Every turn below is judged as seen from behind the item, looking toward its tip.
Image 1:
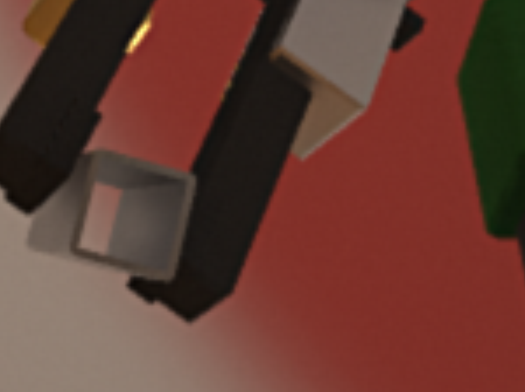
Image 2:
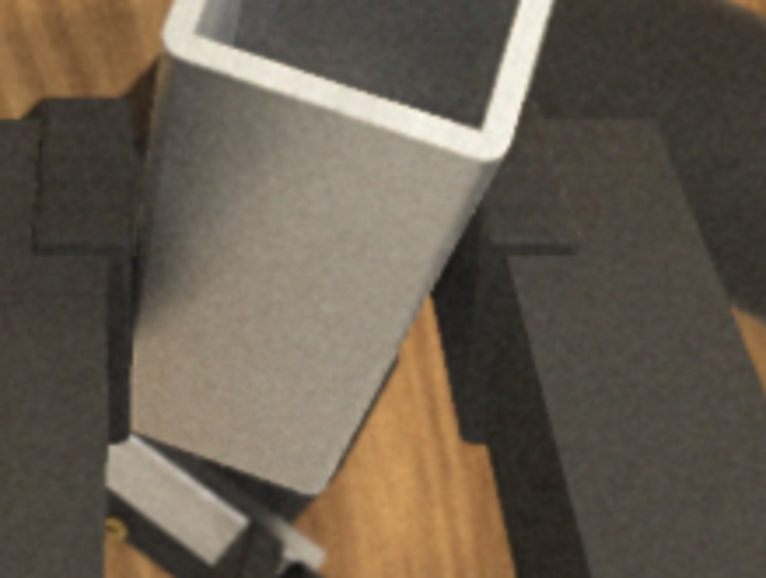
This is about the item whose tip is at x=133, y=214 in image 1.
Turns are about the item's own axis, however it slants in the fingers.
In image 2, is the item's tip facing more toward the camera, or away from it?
away
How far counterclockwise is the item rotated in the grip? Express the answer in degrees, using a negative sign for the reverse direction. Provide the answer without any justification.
-19.5
